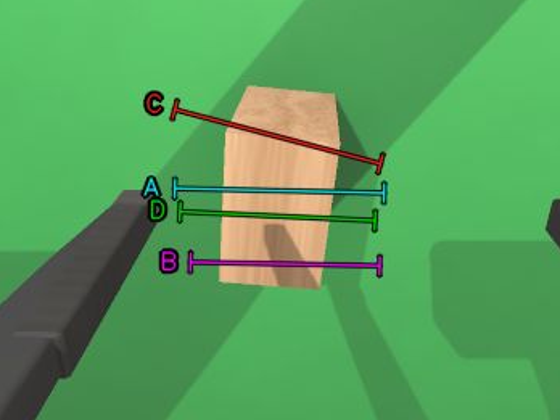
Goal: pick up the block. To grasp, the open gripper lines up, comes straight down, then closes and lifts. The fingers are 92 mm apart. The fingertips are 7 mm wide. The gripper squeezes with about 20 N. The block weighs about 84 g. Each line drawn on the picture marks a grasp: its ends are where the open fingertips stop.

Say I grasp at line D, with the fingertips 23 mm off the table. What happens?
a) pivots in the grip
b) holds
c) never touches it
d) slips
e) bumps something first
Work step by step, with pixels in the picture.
Open fingertips: (180, 211) and (375, 220)
Way in: clear.
The fingers overlap it by 23 mm from their tips.
Width at the pads: 42 mm
Once gripped, the pads press on it head-on.
Weight: about 84 g
Center of mass: (281, 180), 19 mm horizontally from the middle of where it's gripped
The pads can hold that.
Answer: b
